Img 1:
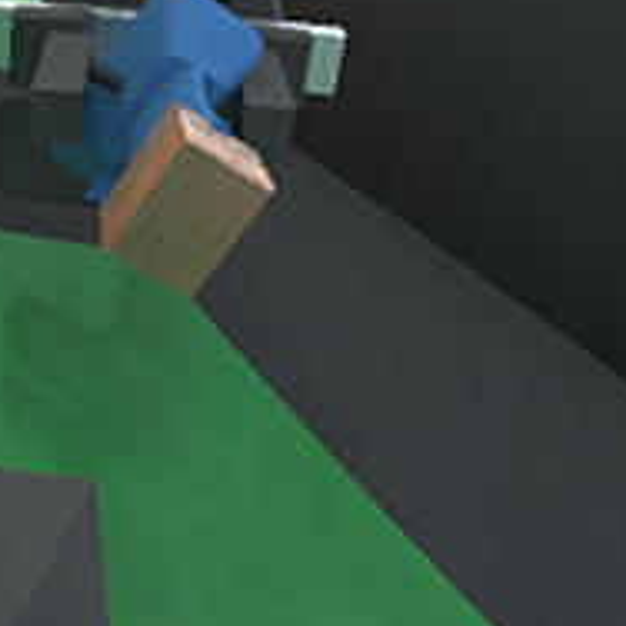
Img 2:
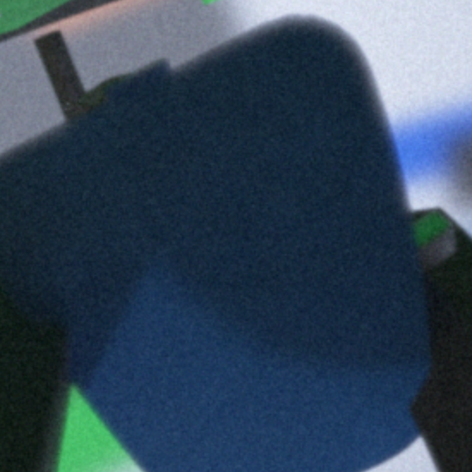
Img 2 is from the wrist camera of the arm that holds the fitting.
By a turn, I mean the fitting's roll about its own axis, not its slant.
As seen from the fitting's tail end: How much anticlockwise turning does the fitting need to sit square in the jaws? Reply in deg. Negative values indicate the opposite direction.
-29

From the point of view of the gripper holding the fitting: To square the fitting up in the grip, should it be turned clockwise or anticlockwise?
Clockwise

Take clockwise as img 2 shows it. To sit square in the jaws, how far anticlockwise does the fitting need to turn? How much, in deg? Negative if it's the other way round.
-29
